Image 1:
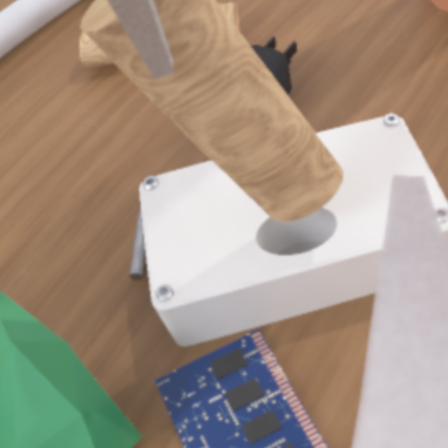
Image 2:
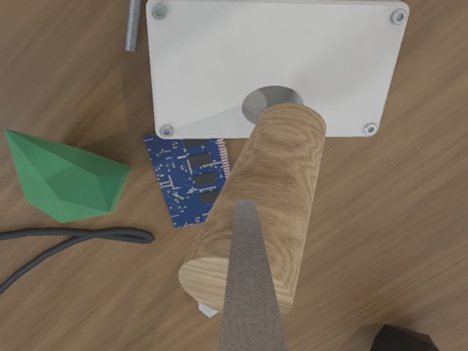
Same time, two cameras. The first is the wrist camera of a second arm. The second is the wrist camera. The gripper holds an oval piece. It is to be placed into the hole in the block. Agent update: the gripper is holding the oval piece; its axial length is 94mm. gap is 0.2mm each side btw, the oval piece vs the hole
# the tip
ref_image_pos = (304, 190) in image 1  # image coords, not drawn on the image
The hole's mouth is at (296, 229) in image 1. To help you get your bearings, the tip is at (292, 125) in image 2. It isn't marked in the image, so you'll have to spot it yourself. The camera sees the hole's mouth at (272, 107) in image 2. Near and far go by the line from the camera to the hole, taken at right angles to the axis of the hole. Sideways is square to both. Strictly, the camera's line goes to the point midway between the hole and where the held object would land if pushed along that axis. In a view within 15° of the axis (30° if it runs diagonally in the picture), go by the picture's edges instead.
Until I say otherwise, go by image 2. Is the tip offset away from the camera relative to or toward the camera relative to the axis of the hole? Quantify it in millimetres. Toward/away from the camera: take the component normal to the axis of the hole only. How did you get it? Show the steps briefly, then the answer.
Image 2: tip at (292, 125), hole at (272, 107)
Image 1: tip at (304, 190), hole at (296, 229)
Let g be the gap along the axis, d the offset away from image 2's camera, and s the offset to the right in image 2
s ≈ 4.4 mm
In image 2 it looks 11.0 mm out along the axis: 0.44 g + 0.9 d - 0.02 s = 11.0
In image 1 it looks 12.6 mm out along the axis: 0.62 g - 0.65 d + 0.44 s = 12.6
Solving: g = 19.9 mm, d = 2.6 mm
Answer: away, 2.6 mm

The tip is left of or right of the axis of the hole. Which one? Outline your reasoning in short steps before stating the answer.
Tip at (292, 125), hole at (272, 107)
Gap along the axis ≈ 19.7 mm
Pushed straight in, it lands at (283, 107)
Its miss has a component of 9.2 px right
Scale that way ≈ 2.1 px/mm
Offset = 9.2 / 2.1 = 4.4 mm
Answer: right
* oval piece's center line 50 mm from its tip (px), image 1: (224, 100)
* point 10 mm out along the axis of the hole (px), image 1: (293, 212)
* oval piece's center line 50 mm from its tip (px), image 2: (269, 189)
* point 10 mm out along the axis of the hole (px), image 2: (276, 115)
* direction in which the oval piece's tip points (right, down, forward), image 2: [0.27, -0.54, 0.80]
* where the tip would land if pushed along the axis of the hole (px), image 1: (310, 226)
